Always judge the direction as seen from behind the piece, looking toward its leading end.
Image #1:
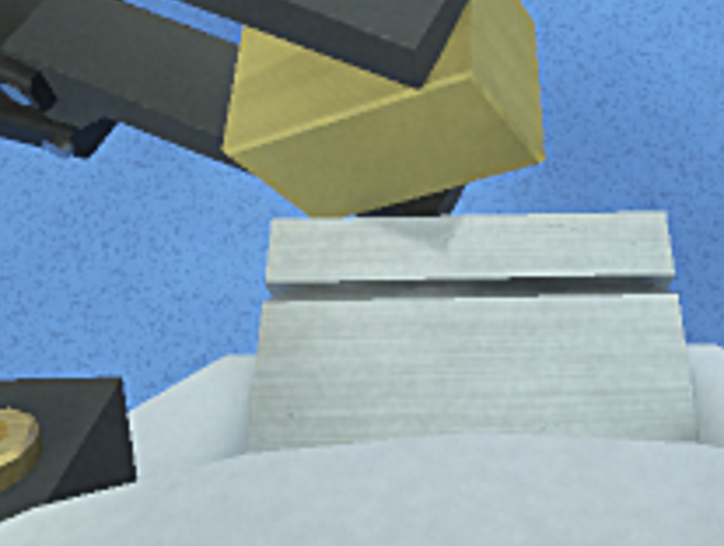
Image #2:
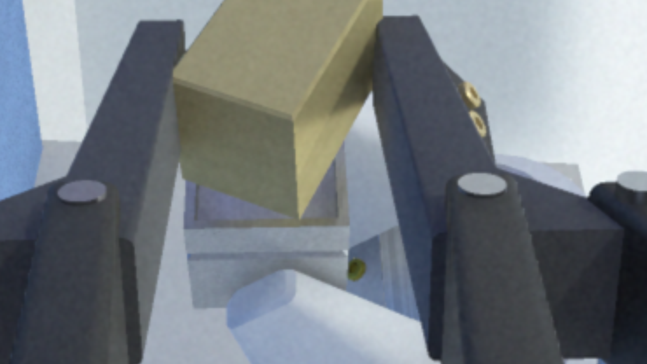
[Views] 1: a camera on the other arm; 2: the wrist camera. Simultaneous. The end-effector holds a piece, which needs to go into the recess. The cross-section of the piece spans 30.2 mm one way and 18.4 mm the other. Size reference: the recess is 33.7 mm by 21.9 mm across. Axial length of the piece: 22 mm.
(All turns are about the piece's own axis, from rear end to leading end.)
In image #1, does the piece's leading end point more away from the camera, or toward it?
toward

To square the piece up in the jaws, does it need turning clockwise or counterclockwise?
counterclockwise
